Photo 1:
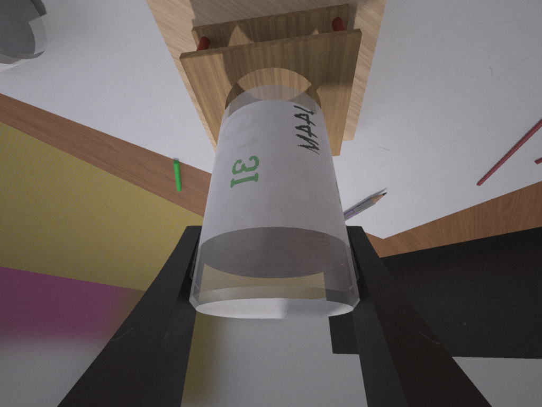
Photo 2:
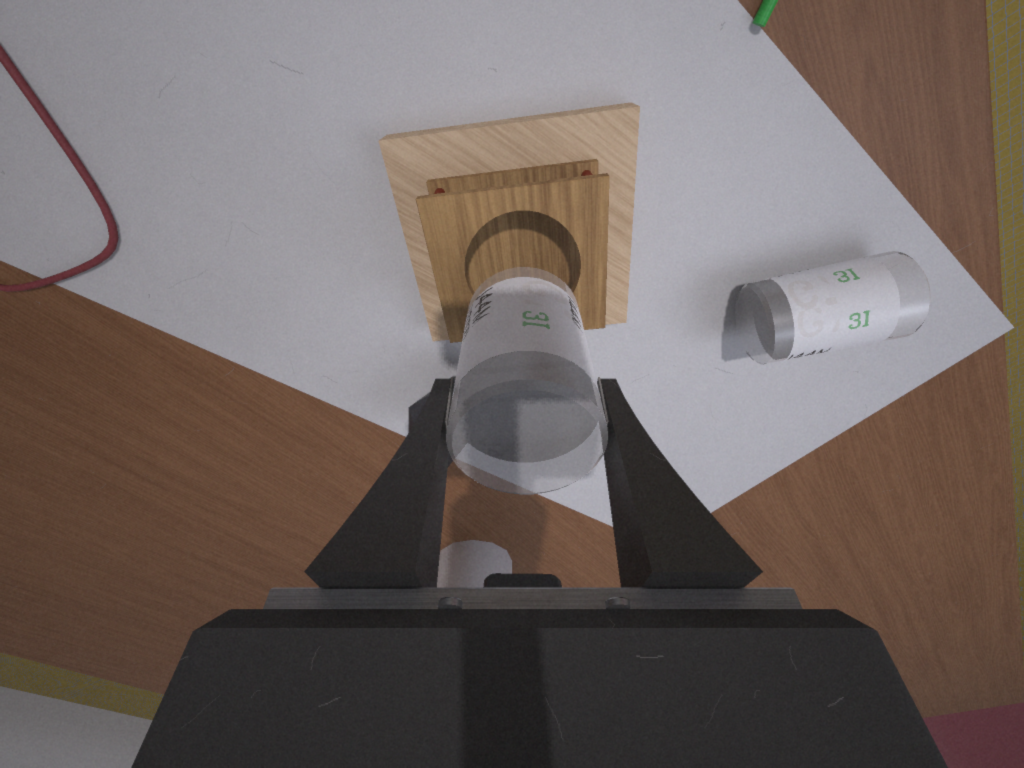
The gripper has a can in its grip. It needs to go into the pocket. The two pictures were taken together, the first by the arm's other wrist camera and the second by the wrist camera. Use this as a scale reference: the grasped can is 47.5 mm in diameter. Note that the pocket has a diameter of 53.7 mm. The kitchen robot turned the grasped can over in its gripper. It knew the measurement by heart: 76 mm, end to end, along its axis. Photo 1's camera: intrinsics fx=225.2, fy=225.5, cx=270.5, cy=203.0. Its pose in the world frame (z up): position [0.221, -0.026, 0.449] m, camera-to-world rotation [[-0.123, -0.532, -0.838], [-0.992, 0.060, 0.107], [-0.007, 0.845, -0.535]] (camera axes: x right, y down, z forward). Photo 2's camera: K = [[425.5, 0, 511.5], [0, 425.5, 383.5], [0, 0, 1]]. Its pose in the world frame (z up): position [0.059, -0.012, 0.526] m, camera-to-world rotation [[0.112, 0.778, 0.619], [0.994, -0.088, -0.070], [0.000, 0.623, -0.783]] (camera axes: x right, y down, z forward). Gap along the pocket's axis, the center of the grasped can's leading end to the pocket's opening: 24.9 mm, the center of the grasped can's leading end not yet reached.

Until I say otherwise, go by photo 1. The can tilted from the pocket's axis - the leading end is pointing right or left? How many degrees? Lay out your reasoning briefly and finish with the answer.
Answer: Leading end at (273, 131)
50 mm back along its center line: (273, 229)
If it were straight, that would be at (272, 229)
The difference has a component of 0.8 px right
At about 2.87 px/mm, that's 0.8 / 2.87 = 0.3 mm
Its back end leans asin(0.3 / 50) = 0° that way
So: 0°
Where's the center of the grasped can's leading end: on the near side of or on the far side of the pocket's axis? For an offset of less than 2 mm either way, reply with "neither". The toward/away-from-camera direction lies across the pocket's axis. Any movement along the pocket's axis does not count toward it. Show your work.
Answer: Photo 1: leading end at (273, 131), pocket at (273, 117)
Photo 2: leading end at (523, 317), pocket at (522, 270)
Let g be the gap along the axis, d the offset away from photo 1's camera, and s the offset to the right in photo 1
s ≈ 0.1 mm
In photo 1 it looks 6.5 mm out along the axis: 0.6 g + 0.8 d = 6.5
In photo 2 it looks 19.6 mm out along the axis: 0.4 g - 0.91 d - 0.06 s = 19.6
Solving: g = 24.9 mm, d = -10.6 mm
So: near side
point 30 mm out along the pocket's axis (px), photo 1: (272, 156)
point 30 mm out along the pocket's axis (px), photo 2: (524, 301)
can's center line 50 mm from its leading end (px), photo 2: (525, 391)
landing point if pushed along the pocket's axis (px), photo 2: (522, 291)
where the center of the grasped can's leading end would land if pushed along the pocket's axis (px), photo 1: (273, 99)
